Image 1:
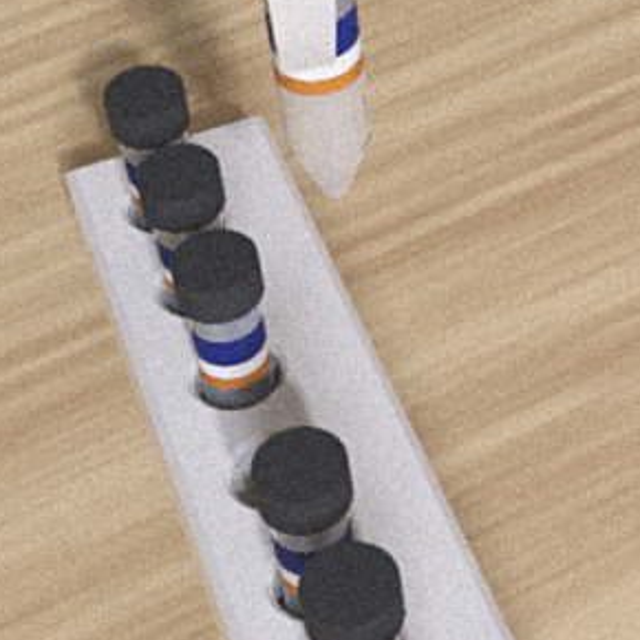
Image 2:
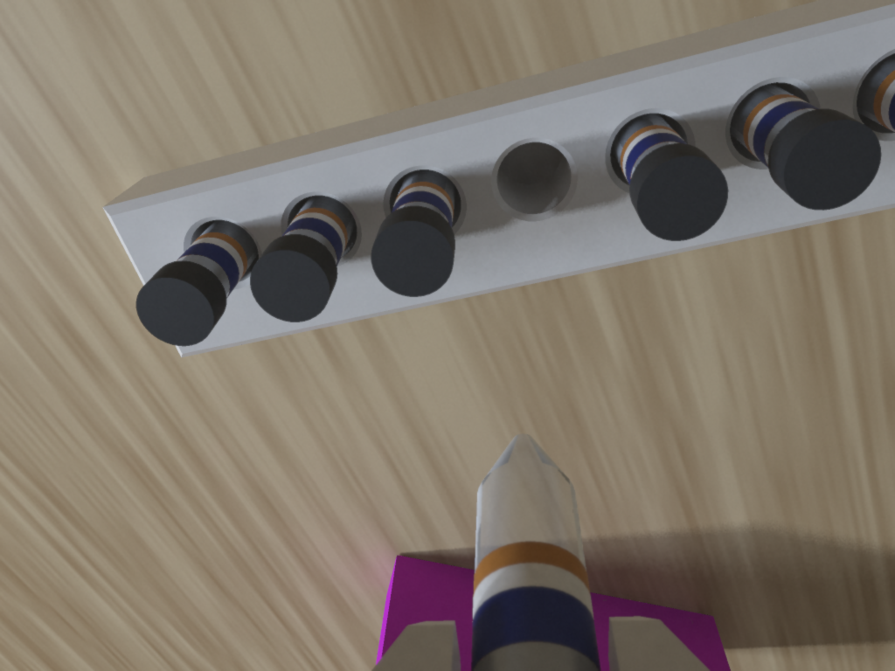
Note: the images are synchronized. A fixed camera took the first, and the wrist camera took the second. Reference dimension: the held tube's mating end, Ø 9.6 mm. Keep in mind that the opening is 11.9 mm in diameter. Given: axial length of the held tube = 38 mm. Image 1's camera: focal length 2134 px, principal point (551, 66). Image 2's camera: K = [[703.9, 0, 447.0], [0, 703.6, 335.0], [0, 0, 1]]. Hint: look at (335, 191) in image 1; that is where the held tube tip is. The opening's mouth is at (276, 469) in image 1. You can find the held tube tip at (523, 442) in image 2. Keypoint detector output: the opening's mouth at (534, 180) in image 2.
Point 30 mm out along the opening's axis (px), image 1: (245, 309)
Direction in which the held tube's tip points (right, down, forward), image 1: [0.03, 0.76, 0.65]
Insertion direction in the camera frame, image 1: [0.04, 0.76, 0.65]
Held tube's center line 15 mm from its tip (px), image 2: (528, 549)
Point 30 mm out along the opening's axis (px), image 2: (547, 256)
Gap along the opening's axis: 50 mm
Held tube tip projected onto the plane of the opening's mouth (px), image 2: (511, 254)
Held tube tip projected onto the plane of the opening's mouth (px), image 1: (377, 474)

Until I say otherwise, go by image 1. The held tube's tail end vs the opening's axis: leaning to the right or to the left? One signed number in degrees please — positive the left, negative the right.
0

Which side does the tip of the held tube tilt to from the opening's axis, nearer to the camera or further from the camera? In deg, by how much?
0°

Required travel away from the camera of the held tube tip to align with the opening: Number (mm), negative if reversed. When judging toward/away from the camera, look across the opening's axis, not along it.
4
